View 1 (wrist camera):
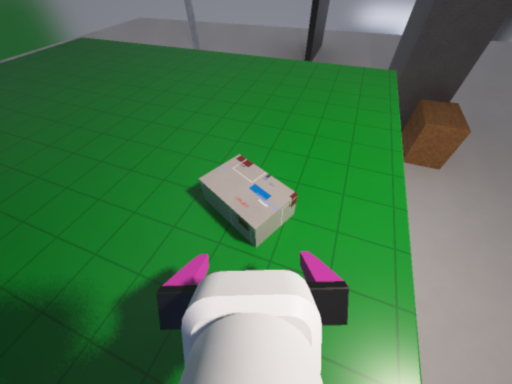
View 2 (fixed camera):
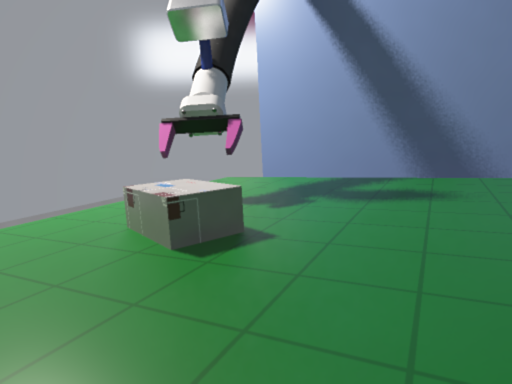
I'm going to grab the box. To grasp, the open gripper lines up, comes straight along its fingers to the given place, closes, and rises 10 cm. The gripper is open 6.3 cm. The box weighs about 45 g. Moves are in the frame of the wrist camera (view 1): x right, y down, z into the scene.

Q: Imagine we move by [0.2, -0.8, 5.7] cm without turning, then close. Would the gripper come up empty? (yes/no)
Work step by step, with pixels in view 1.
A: Open fingertips: [223, 232] and [289, 230]
Their height above the table: 1.9 cm
Way in: clear.
The fingers overlap it by 1.1 cm from their tips.
They meet a corner or a slope.
That's too steep for friction to hold.
Answer: yes
